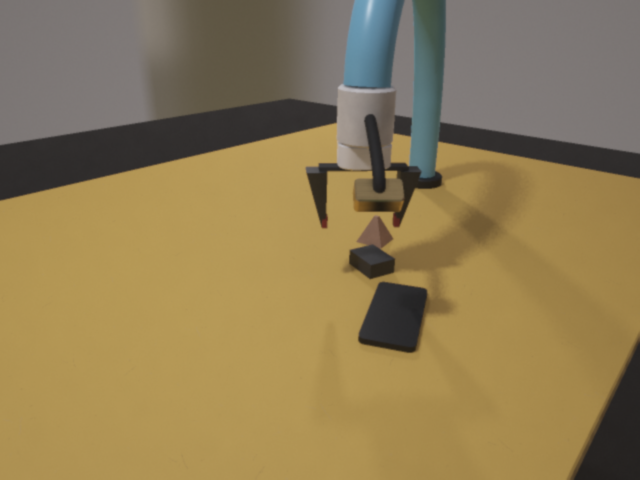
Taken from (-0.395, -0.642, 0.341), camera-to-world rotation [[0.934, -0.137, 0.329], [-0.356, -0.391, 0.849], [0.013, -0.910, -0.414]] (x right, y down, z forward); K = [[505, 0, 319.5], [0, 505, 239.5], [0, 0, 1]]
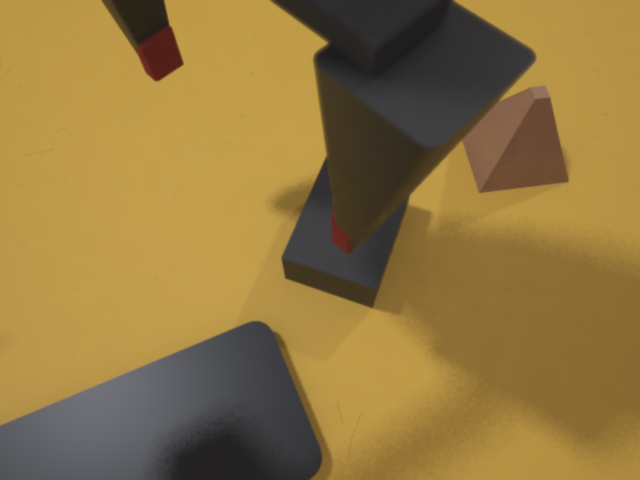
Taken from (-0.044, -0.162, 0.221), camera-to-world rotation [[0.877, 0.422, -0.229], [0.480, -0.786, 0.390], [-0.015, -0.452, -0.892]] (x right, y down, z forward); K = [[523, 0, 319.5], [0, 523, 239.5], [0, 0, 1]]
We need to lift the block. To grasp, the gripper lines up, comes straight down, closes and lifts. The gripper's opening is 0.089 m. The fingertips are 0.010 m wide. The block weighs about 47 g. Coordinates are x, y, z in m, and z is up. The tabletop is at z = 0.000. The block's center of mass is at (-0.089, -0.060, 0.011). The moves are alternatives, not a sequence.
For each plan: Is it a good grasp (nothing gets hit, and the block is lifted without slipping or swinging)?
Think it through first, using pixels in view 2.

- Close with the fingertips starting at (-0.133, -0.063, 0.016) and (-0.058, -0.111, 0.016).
Open fingertips: (259, 189) and (359, 356)
Their height above the table: 0.016 m
Way in: clear.
The fingers overlap it by 0.007 m from their tips.
They only catch its edge, so the first finger pushes it aside.
Answer: No.

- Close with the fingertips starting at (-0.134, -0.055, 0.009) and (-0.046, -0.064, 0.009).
Open fingertips: (269, 184) and (432, 280)
Their height above the table: 0.009 m
Way in: clear.
The fingers overlap it by 0.014 m from their tips.
Width at the pads: 0.045 m
Once gripped, the pads press on it about 15° from head-on.
Weight: about 47 g
Center of mass: (349, 230), 0.001 m horizontally from the middle of where it's gripped
The pads can hold that.
Answer: Yes.

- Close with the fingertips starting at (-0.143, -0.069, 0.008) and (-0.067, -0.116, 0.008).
Open fingertips: (239, 200) and (332, 362)
Their height above the table: 0.008 m
Way in: clear.
The fingers overlap it by 0.015 m from their tips.
They meet a corner or a slope.
That's too steep for friction to hold.
Answer: No.

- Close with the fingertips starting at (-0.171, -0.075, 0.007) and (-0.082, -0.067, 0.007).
Open fingertips: (183, 186) and (354, 252)
Their height above the table: 0.007 m
Way in: a finger hits the block at (361, 226).
Answer: No.
